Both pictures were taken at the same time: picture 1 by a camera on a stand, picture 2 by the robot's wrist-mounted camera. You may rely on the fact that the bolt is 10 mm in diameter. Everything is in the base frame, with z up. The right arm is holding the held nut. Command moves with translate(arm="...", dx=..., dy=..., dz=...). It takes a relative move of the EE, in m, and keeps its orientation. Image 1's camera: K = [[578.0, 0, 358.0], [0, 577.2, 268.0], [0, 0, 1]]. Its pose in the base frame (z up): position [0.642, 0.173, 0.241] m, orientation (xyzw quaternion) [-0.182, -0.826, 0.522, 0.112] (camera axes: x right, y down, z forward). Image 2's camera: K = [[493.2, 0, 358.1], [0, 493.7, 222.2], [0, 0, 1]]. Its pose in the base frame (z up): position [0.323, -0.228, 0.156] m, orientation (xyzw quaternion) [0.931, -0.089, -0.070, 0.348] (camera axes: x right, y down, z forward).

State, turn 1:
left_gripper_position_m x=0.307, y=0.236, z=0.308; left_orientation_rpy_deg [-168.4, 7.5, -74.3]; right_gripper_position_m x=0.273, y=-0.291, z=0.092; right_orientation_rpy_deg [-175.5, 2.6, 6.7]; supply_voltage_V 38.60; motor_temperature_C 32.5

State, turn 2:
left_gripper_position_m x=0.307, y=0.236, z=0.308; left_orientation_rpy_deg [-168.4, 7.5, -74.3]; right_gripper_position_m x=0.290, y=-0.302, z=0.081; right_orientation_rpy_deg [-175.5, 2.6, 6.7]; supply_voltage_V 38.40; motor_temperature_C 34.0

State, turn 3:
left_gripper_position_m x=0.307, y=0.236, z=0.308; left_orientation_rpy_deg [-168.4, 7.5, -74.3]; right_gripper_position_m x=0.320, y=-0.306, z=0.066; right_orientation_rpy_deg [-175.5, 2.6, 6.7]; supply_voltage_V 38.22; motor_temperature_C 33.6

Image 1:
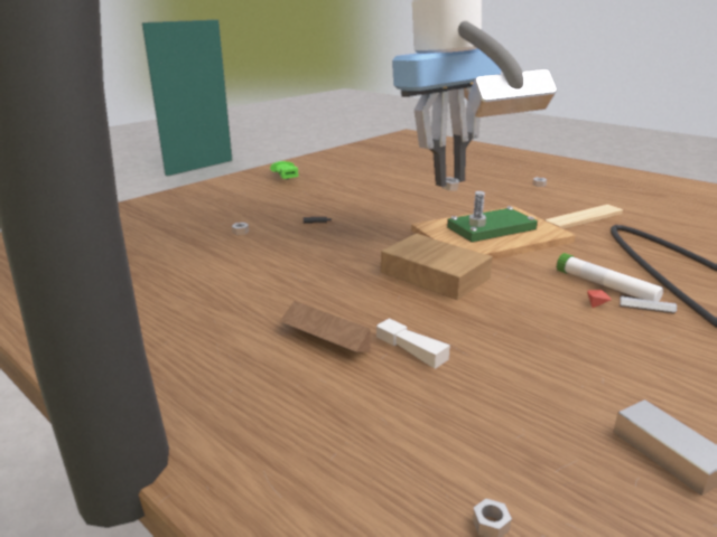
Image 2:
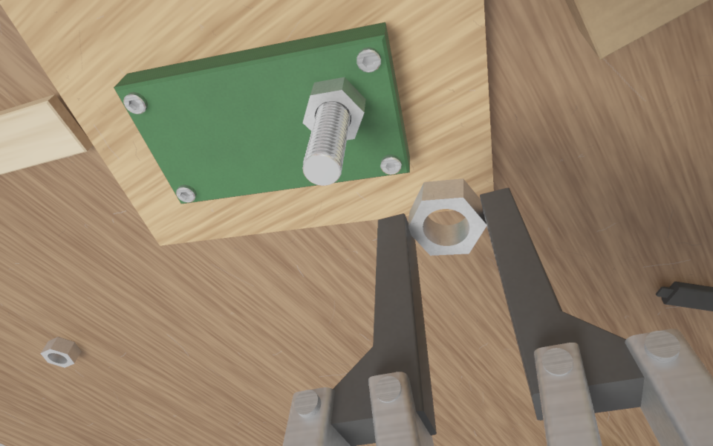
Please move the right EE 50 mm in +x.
translate(arm="right", dx=0.050, dy=0.000, dz=0.000)
